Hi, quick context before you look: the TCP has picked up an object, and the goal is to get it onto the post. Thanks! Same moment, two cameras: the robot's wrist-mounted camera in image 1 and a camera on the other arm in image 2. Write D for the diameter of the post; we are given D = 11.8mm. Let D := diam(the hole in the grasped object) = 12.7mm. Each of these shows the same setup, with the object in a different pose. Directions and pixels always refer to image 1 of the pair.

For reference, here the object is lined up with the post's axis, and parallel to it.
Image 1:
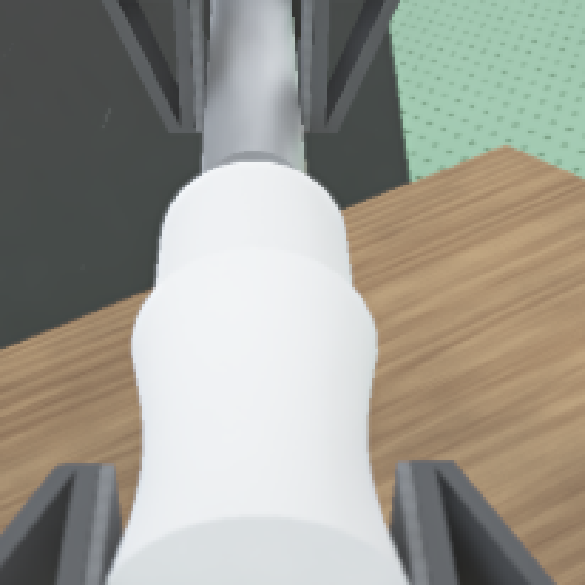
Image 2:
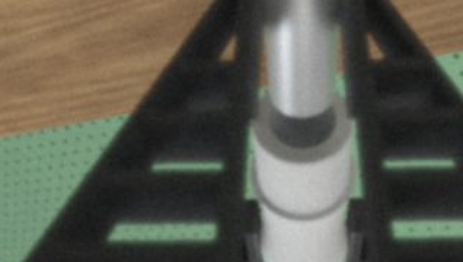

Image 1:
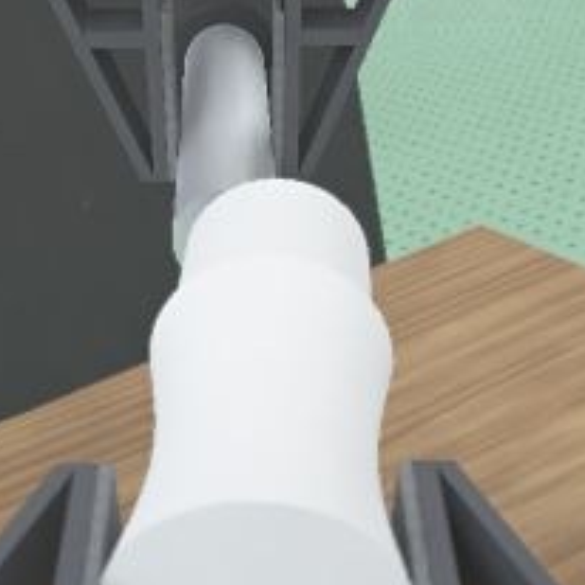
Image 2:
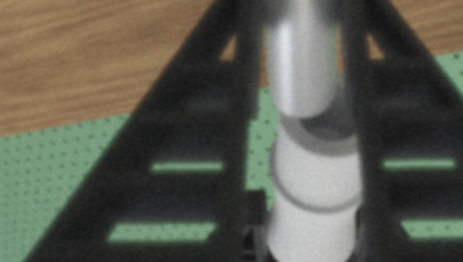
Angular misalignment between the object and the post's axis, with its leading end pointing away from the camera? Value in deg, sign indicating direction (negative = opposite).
-1
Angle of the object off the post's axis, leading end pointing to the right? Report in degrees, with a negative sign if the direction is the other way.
4
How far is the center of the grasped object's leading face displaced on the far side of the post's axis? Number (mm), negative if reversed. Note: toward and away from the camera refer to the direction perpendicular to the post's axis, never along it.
-0.2
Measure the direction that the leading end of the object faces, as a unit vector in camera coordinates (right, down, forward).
[0.03, -0.64, 0.77]

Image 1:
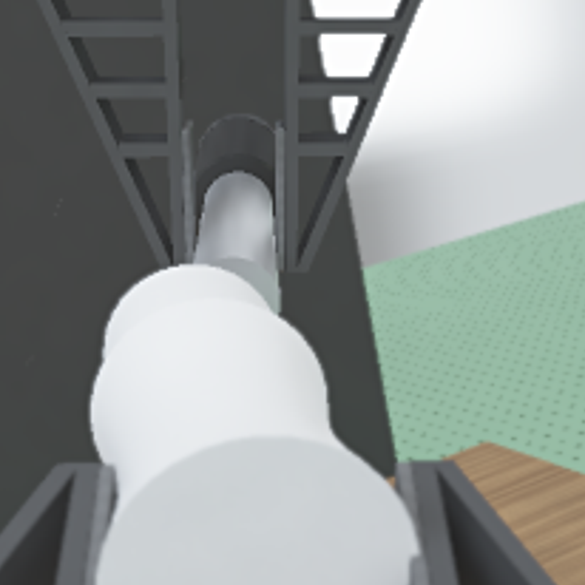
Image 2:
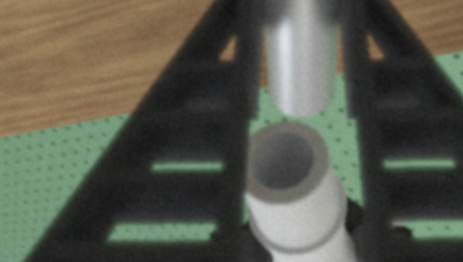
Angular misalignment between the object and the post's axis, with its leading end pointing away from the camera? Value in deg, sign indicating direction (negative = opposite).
1
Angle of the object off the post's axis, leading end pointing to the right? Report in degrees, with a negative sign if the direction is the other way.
-8
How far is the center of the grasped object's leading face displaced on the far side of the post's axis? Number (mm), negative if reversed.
-0.7
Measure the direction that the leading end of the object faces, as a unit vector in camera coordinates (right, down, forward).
[-0.16, -0.41, 0.90]

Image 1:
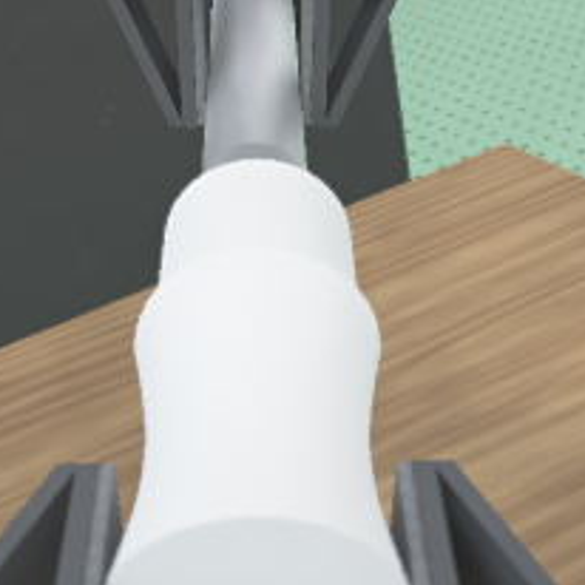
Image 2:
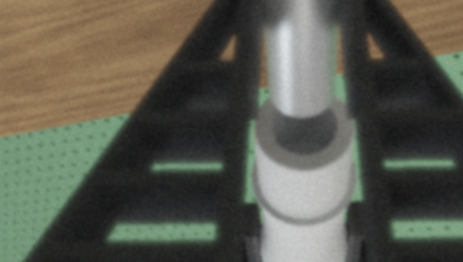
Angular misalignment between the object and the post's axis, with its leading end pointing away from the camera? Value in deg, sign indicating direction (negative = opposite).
0
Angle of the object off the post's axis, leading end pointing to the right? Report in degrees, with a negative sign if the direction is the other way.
0
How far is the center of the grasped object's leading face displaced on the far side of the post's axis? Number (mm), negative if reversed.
-0.2
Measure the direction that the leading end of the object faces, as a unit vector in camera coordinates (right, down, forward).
[-0.01, -0.68, 0.73]

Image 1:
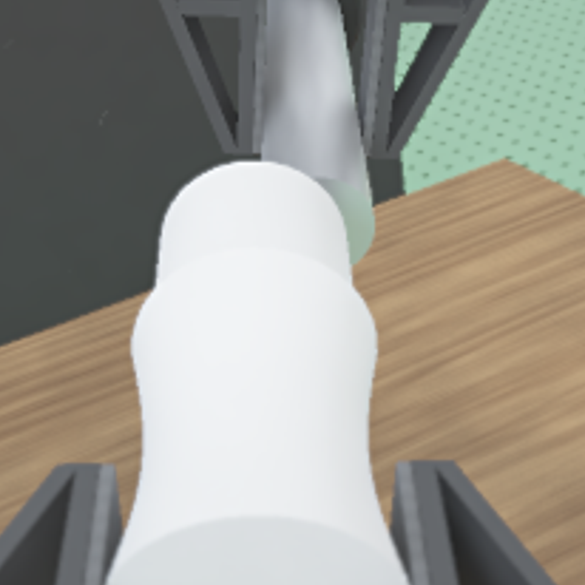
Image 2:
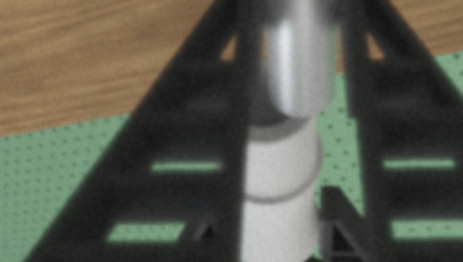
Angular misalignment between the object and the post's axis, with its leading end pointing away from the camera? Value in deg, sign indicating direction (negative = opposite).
0
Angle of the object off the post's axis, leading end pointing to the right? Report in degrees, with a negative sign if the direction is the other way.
0
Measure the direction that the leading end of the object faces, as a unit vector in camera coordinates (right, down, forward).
[-0.02, -0.68, 0.73]
